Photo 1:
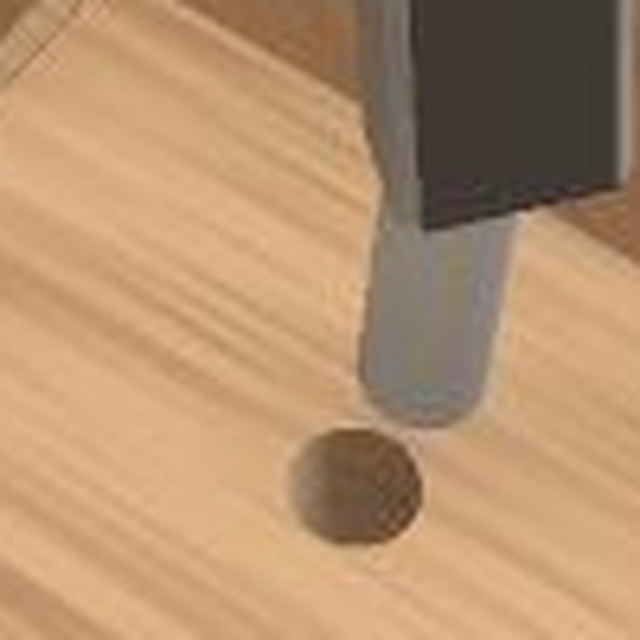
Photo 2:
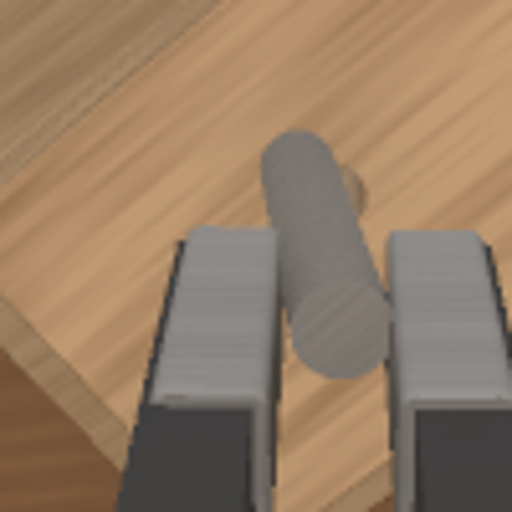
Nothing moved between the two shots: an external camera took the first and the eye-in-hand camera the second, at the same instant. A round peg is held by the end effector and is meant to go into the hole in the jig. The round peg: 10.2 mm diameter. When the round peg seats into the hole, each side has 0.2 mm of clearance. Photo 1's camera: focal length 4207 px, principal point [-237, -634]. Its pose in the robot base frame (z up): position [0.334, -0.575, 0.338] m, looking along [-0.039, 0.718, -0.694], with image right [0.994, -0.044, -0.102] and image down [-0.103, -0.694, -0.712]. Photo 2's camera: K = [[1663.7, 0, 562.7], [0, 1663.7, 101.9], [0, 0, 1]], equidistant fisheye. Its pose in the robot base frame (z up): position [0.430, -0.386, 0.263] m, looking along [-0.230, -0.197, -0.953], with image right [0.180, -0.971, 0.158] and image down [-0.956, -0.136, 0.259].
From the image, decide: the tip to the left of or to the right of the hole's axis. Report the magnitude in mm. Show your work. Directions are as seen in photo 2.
Tip at [297, 167], hole at [328, 198]
Gap along the axis ≈ 7.2 mm
Pushed straight in, it lands at [297, 151]
Its miss has a component of 29.1 px left
Scale that way ≈ 7.19 px/mm
Offset = 29.1 / 7.19 = 4.0 mm
Final answer: 4.0 mm left
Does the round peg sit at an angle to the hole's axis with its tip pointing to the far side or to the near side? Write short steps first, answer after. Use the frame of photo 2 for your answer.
If it were straight, the round peg would be seen about 17° from end-on
It's seen about 14° from end-on
Its back end leans 17 - 14 = 3° to the near side, so its tip points to the far side
Final answer: Far side
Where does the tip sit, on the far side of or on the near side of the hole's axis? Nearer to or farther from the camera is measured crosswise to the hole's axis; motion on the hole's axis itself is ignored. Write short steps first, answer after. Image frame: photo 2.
Photo 2: tip at [297, 167], hole at [328, 198]
Photo 1: tip at [421, 371], hole at [354, 487]
Let g be the gap along the axis, d the offset away from photo 2's camera, and s the offset to the right in photo 2
s ≈ -4.1 mm
In photo 2 it looks -4.4 mm out along the axis: 0.31 g + 0.95 d + 0.03 s = -4.4
In photo 1 it looks 8.9 mm out along the axis: 0.51 g - 0.27 d - 0.82 s = 8.9
Solving: g = 7.2 mm, d = -6.9 mm
Final answer: Near side
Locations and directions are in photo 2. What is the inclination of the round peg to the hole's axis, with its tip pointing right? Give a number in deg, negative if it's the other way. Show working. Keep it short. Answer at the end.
Tip at [297, 167]
50 mm back along its center line: [329, 280]
If it were straight, that would be at [300, 308]
The difference has a component of 29.7 px right
At about 9.48 px/mm, that's 29.7 / 9.48 = 3.1 mm
Its back end leans asin(3.1 / 50) = 4° that way, so its tip points left
Final answer: -4
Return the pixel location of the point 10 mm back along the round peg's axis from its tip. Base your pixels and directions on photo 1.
[432, 305]
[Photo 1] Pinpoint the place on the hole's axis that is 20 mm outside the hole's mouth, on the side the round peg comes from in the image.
[353, 346]
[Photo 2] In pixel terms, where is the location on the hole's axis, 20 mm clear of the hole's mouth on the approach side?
[332, 247]
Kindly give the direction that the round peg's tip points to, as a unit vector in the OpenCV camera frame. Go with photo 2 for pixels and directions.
[-0.22, -0.20, 0.95]
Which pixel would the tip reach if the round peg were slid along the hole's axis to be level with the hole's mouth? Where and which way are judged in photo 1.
[421, 421]
